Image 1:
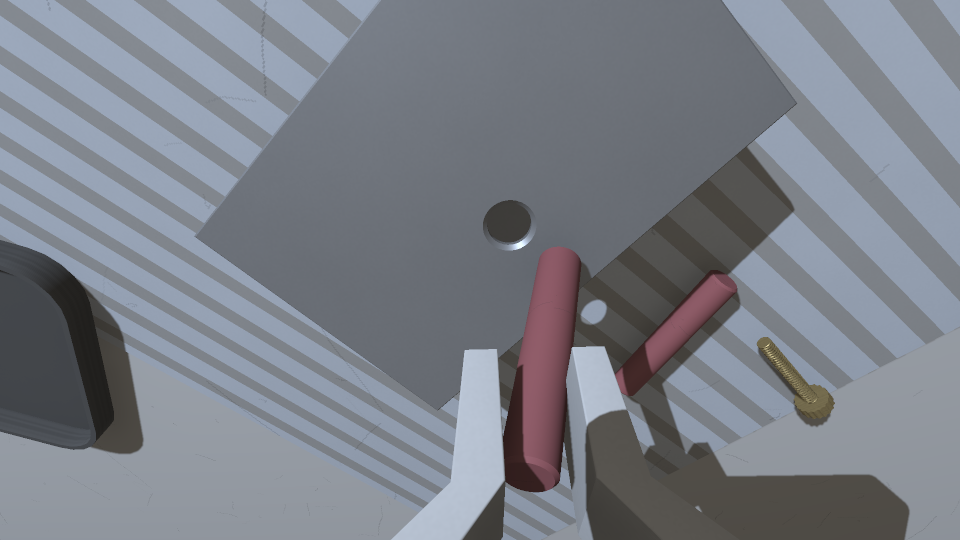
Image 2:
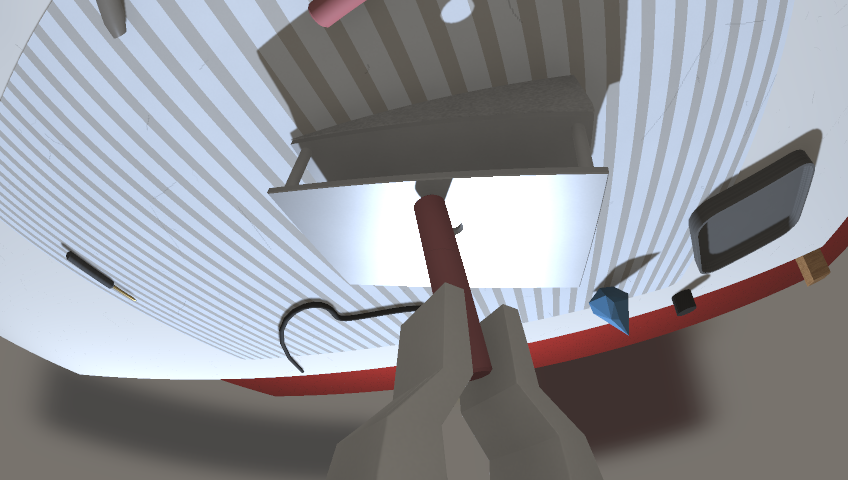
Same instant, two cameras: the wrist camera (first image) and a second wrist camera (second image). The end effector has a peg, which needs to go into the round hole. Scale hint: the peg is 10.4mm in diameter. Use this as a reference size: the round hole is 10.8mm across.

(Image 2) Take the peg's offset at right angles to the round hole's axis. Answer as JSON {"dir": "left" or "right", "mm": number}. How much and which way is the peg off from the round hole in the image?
{"dir": "left", "mm": 7}
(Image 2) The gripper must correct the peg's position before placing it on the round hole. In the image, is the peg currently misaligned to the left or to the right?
To the left
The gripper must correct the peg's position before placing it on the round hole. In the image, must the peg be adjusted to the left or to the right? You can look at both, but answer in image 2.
To the right
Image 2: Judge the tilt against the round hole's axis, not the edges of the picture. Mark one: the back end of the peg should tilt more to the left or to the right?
left
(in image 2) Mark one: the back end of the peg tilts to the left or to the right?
right
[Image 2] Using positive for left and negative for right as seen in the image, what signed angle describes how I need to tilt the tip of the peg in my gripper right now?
-18.1°
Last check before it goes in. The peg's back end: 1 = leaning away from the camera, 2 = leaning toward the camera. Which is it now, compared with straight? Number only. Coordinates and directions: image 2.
2
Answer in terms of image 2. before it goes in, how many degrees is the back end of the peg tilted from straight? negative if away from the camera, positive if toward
+5.9°
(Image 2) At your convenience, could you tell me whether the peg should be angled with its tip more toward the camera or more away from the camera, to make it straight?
Toward
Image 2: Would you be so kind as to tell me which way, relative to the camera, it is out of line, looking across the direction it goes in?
Toward the camera
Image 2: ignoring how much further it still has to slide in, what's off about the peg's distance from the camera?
it's too close
